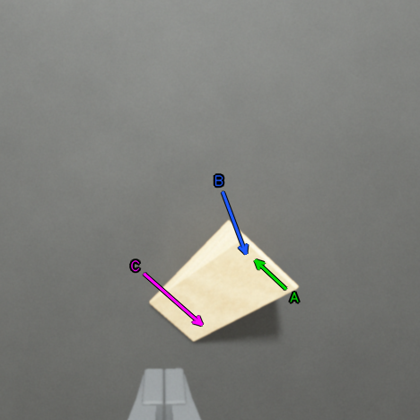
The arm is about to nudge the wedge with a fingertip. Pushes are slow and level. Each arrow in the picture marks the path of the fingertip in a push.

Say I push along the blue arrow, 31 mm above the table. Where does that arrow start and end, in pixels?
From (223, 192) to (245, 253)

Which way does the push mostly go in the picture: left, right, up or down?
down

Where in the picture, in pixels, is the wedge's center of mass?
(226, 277)

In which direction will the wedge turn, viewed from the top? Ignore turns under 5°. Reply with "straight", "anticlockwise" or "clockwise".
clockwise
